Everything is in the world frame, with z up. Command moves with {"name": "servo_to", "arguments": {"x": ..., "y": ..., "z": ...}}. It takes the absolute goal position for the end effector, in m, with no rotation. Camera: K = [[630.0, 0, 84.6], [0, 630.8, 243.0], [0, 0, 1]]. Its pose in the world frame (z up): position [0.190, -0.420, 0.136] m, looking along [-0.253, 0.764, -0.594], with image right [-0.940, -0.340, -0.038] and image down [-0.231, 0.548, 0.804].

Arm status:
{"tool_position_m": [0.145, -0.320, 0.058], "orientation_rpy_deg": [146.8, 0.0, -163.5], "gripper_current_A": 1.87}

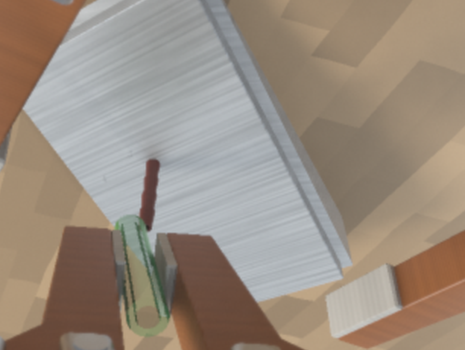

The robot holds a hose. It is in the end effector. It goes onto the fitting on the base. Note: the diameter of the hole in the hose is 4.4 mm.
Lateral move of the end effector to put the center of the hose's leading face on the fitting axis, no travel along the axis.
{"name": "servo_to", "arguments": {"x": 0.141, "y": -0.320, "z": 0.059}}

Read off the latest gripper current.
1.87 A
